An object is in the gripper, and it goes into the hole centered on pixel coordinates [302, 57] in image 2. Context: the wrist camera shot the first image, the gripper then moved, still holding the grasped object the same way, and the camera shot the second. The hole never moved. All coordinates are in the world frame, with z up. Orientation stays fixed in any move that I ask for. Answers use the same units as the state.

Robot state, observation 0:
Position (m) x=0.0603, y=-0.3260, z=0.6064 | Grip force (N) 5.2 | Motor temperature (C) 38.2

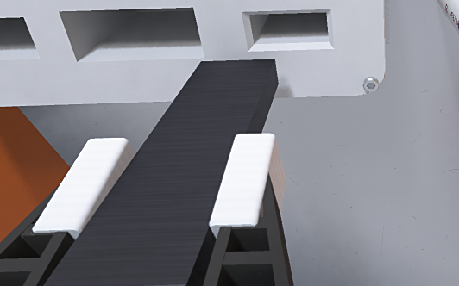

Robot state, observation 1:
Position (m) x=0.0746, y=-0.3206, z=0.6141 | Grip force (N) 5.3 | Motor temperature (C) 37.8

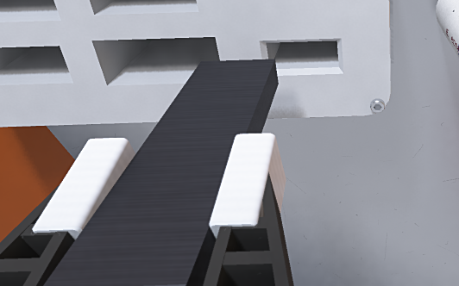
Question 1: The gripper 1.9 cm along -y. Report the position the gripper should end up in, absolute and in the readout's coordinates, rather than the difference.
x=0.0746, y=-0.3396, z=0.6141
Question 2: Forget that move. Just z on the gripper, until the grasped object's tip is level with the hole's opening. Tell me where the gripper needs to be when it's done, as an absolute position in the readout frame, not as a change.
x=0.0746, y=-0.3206, z=0.5983
